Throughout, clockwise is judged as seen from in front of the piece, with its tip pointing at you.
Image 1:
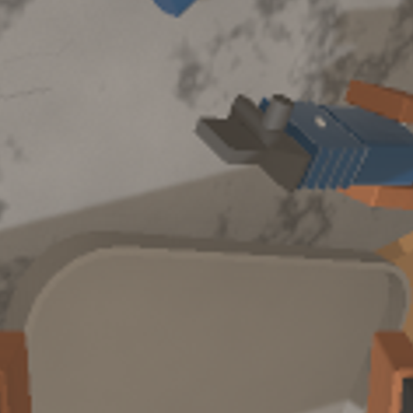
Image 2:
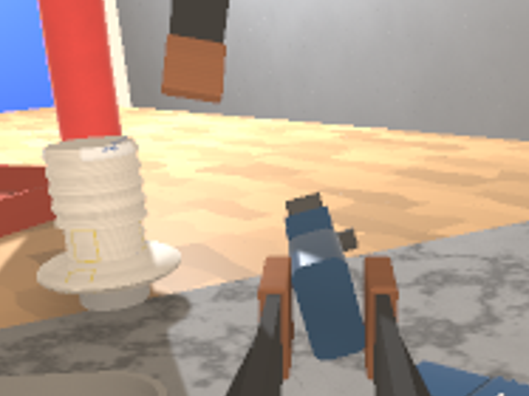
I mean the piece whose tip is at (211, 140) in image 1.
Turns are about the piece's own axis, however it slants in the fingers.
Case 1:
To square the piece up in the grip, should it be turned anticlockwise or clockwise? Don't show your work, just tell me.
anticlockwise
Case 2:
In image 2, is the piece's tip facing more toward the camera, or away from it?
away
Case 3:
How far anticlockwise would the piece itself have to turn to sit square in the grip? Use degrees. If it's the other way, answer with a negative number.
15
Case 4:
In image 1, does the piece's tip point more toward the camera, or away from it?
toward
